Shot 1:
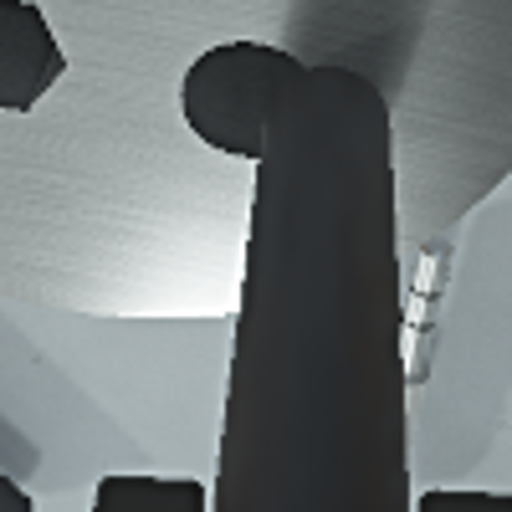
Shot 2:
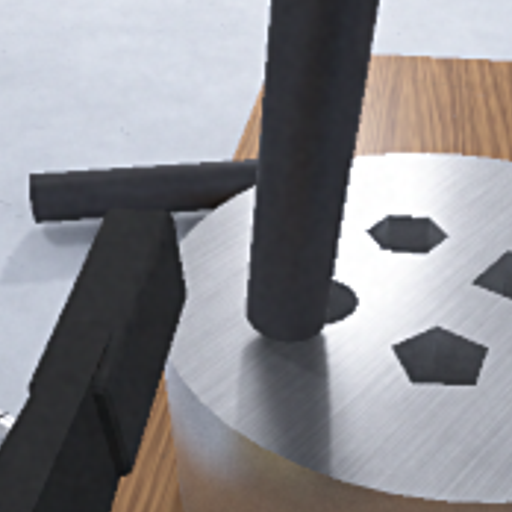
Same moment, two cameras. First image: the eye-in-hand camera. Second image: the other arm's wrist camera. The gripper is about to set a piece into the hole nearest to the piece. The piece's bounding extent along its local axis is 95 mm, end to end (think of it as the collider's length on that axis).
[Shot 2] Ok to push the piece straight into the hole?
Not yet. Swing the piece's rear end 6 degrees to the left and 7 degrees away from the viewer, pivoting on its leading end. Move the piece 6 mm to the right and 9 mm away from the viewer. Then slide it straight in.

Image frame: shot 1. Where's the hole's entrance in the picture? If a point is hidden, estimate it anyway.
(249, 101)

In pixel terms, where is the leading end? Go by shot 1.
(326, 124)

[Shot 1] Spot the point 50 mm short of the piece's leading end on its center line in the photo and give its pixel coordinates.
(319, 324)

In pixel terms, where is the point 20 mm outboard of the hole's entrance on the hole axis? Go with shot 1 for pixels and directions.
(229, 187)

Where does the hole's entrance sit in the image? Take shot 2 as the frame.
(315, 300)

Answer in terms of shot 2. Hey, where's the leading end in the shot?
(286, 313)

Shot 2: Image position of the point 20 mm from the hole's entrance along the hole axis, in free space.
(314, 215)

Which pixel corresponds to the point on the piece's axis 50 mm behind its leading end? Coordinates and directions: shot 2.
(314, 85)

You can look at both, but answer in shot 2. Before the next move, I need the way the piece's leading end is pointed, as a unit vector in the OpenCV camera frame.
[-0.15, 0.73, 0.67]

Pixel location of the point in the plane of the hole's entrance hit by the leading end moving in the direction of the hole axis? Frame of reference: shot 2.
(287, 325)

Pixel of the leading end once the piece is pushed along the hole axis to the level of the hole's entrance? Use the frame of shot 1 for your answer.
(328, 111)
